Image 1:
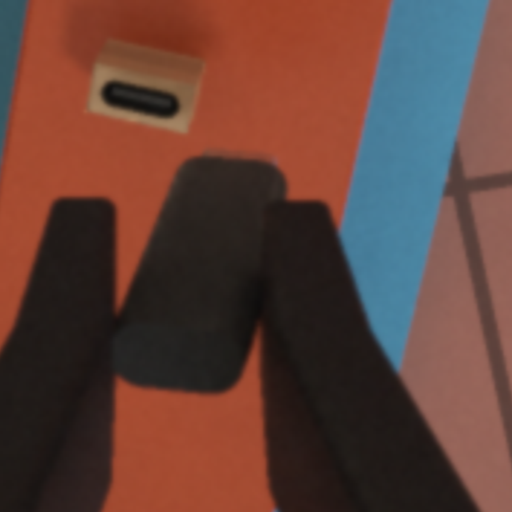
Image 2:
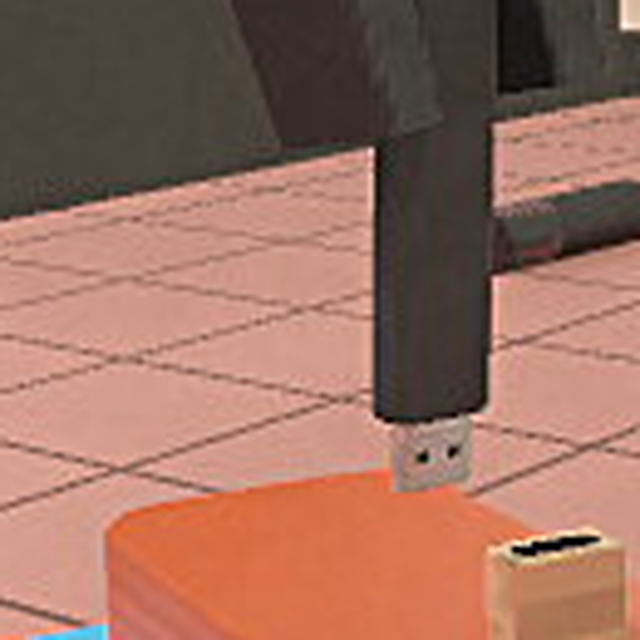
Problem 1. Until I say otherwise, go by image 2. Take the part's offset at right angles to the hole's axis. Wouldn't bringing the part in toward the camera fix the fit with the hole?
No

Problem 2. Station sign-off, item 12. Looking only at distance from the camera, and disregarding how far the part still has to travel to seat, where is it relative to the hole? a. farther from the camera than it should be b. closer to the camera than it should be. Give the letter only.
b

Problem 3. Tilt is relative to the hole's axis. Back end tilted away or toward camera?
toward

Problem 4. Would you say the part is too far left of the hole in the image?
Yes

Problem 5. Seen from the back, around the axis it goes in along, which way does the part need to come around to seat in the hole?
Clockwise

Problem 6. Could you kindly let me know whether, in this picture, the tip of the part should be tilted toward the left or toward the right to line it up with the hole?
The tip should be tilted toward the right.

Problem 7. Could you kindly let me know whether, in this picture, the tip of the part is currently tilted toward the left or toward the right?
The tip is tilted toward the left.

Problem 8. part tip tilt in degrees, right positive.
-1.8
